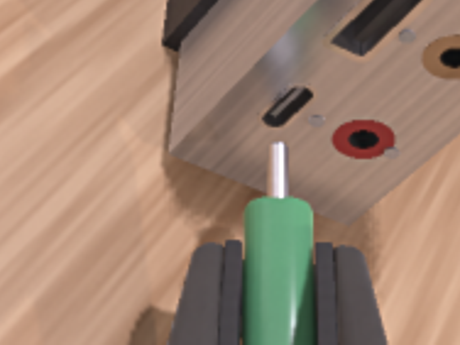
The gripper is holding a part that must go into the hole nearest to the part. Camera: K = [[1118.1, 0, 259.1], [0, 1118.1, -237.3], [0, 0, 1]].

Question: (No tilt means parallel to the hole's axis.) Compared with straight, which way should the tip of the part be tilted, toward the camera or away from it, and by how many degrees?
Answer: Away from the camera, 10°
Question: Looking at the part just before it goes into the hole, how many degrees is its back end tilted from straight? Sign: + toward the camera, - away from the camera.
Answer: -10°
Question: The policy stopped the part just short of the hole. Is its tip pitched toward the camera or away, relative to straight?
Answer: Its tip is pitched toward the camera.
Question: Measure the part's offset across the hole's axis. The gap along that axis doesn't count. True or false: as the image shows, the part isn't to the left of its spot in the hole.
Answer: False
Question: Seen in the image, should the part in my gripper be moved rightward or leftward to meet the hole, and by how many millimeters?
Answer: Rightward, 1.0 mm
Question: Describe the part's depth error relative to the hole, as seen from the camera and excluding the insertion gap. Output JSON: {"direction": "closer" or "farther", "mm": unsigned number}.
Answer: {"direction": "farther", "mm": 2.6}
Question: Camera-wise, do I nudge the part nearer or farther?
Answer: nearer
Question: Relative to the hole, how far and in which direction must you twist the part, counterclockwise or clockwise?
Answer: Twist it 32° clockwise.
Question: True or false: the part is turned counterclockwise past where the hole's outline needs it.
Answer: True
